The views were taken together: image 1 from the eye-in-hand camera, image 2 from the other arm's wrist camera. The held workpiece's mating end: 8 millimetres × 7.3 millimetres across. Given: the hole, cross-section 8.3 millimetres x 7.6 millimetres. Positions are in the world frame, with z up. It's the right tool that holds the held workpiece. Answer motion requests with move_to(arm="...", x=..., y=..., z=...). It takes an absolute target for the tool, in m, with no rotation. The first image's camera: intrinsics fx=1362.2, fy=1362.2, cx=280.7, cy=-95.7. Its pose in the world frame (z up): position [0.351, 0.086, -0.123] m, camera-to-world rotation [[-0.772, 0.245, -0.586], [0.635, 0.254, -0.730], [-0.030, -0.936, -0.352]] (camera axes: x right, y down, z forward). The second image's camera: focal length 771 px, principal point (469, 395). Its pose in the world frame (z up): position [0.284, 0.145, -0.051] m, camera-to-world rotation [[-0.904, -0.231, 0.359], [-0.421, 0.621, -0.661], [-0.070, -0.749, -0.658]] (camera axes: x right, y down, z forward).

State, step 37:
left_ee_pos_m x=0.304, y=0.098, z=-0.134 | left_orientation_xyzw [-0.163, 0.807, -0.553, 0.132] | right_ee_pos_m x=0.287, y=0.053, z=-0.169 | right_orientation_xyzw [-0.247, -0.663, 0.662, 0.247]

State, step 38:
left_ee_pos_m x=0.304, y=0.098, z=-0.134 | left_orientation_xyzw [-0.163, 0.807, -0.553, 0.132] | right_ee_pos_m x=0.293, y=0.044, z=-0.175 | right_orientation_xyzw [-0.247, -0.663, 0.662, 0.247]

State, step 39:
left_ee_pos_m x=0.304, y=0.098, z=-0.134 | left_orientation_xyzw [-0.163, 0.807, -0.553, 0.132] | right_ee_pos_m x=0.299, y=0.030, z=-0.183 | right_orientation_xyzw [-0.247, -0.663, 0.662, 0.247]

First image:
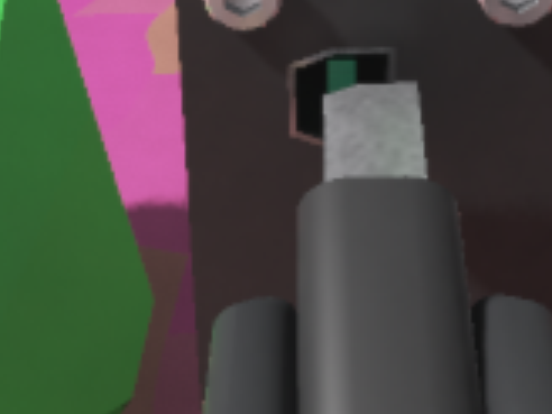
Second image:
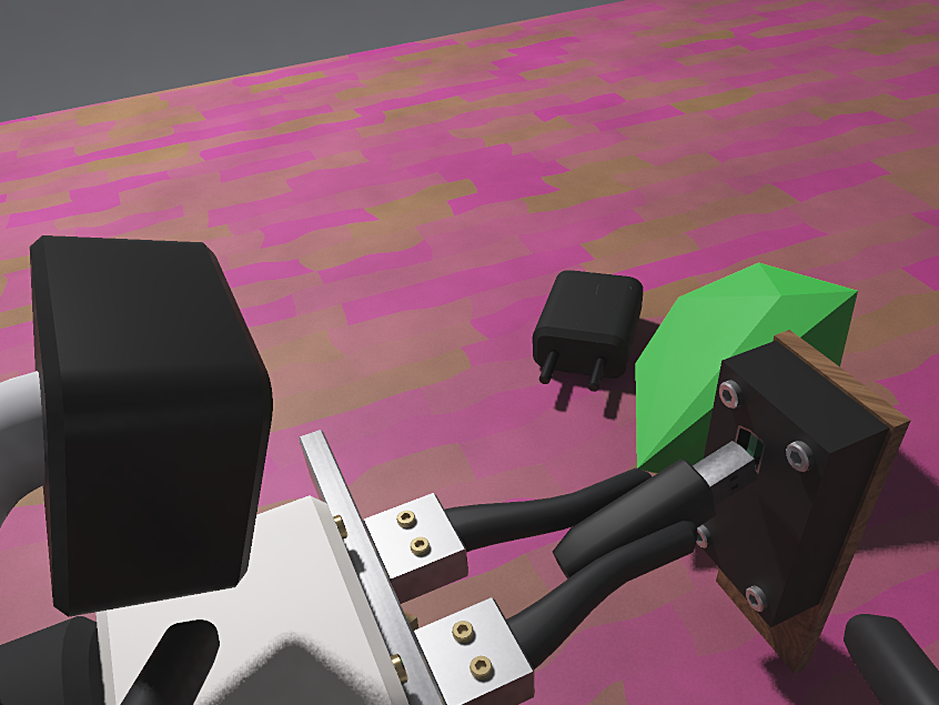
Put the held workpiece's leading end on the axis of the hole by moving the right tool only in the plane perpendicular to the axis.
move_to(arm="right", x=0.301, y=0.029, z=-0.183)
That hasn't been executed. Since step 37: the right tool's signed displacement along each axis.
x=0.012, y=-0.023, z=-0.014
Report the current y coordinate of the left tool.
0.098 m
